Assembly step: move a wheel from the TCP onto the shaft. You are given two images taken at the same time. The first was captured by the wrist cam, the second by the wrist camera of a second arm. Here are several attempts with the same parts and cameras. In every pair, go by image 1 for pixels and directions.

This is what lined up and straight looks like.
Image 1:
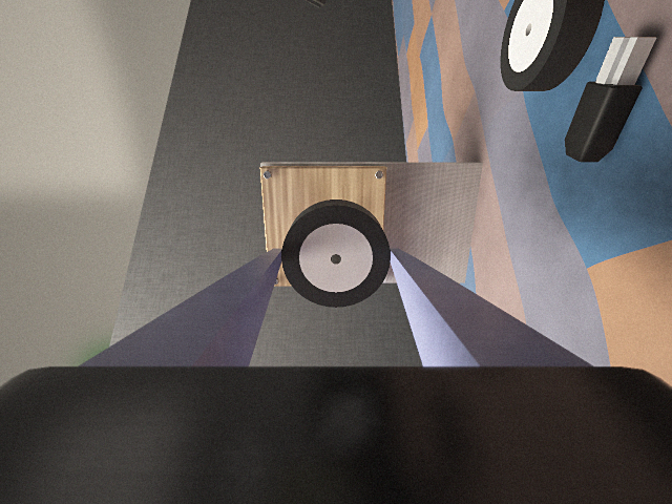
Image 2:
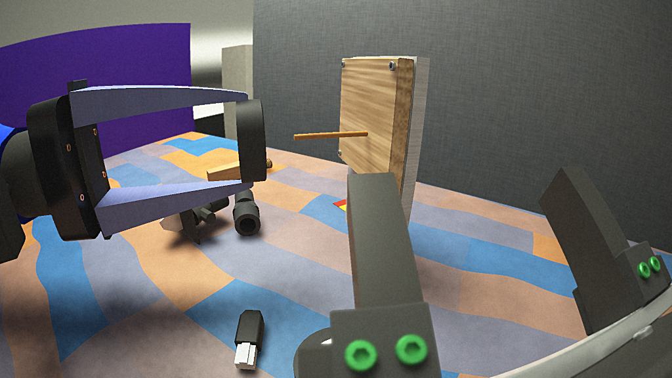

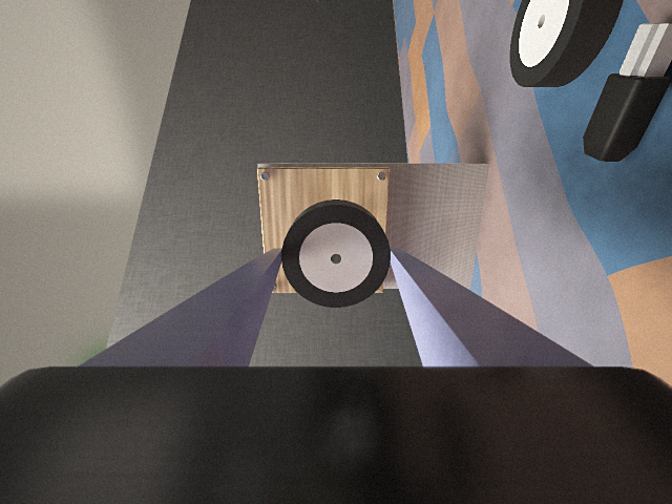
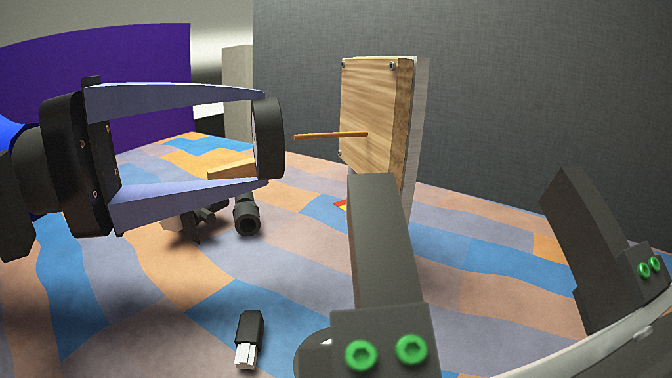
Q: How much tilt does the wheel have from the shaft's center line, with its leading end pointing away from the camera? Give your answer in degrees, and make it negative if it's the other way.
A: 1

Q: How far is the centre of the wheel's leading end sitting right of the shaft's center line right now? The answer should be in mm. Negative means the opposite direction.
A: -0.4

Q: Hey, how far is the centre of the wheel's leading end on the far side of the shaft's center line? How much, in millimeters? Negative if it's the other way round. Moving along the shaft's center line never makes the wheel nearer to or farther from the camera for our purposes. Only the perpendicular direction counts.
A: 1.0

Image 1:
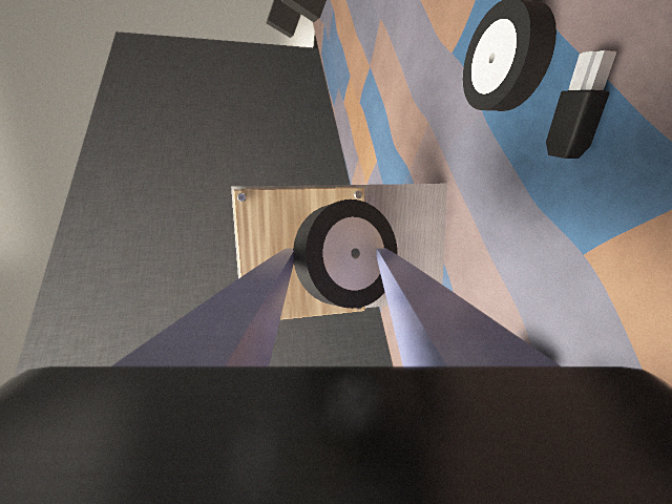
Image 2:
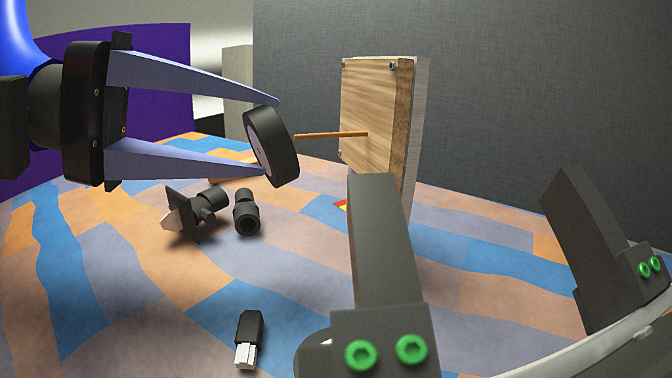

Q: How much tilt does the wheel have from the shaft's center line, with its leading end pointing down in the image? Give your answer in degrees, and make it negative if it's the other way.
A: 11

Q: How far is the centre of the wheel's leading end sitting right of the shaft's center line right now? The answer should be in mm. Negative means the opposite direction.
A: 1.8

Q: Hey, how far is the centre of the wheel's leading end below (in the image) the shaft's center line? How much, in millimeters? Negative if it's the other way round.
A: -0.8

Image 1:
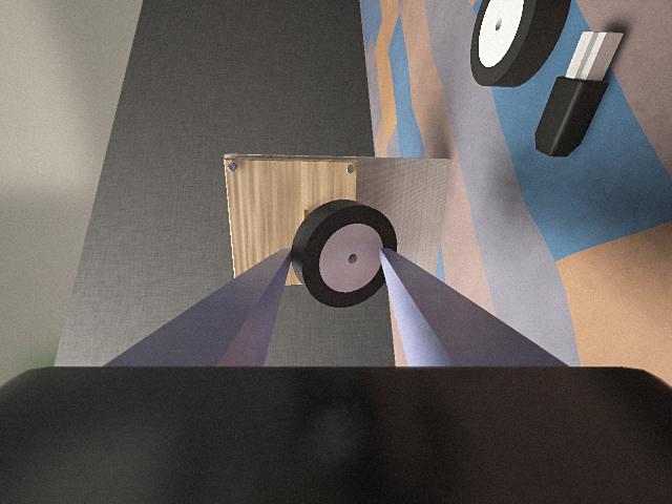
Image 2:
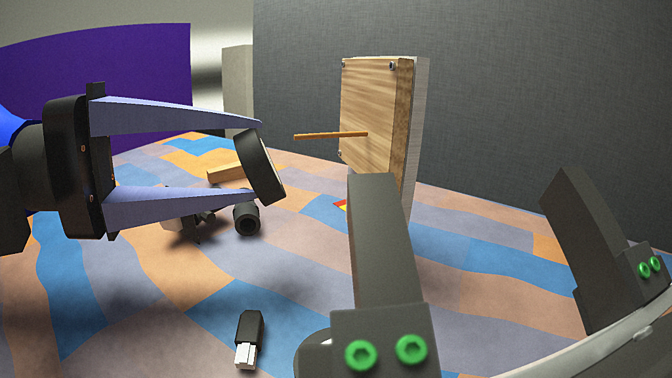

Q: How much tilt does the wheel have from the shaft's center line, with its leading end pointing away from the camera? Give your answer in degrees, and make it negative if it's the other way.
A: -4

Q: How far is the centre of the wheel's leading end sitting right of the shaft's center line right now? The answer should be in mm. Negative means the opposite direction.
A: 16.3

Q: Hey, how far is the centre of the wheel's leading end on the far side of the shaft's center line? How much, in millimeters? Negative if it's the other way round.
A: 7.4

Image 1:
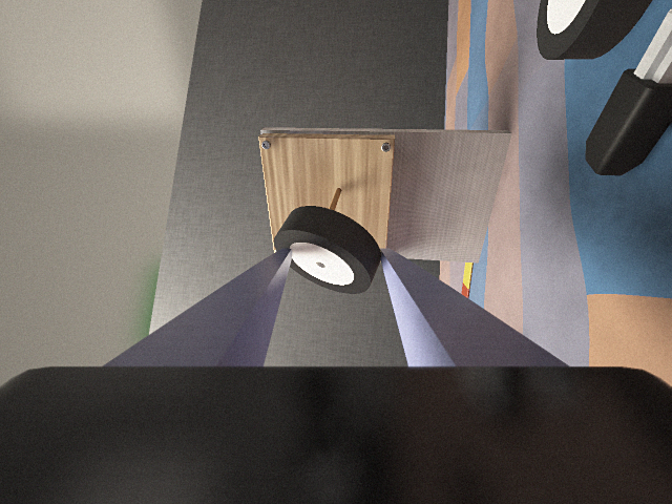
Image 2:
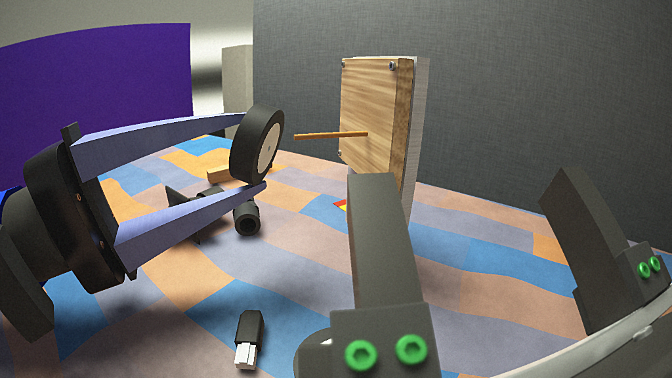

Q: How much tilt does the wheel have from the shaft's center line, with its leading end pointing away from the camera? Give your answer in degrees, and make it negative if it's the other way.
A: -30

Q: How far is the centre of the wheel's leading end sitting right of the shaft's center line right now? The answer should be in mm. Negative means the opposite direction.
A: 6.9

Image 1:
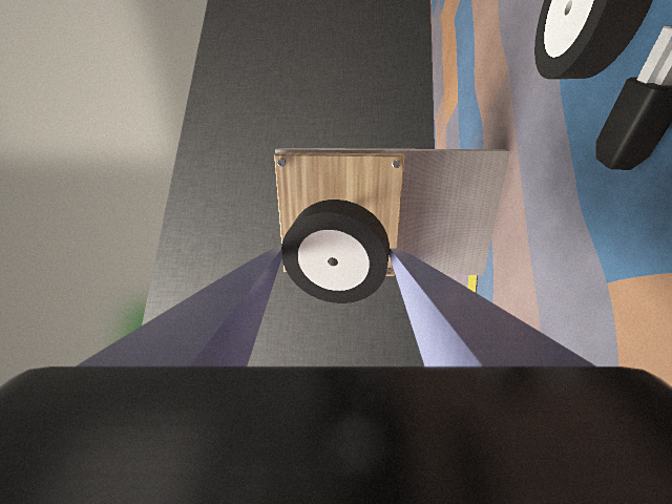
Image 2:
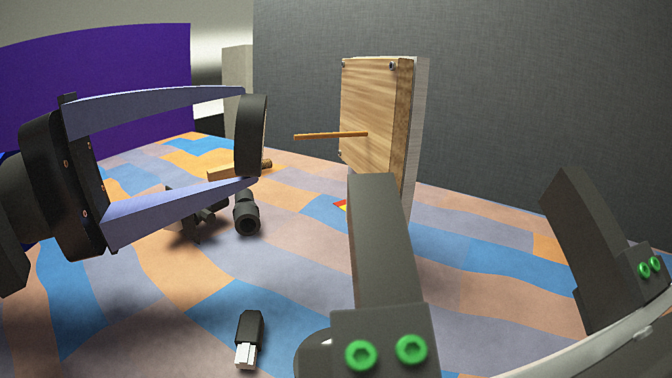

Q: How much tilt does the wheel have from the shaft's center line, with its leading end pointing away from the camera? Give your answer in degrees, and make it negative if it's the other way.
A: -8

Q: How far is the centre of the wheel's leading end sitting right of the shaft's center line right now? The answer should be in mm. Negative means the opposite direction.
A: -2.7
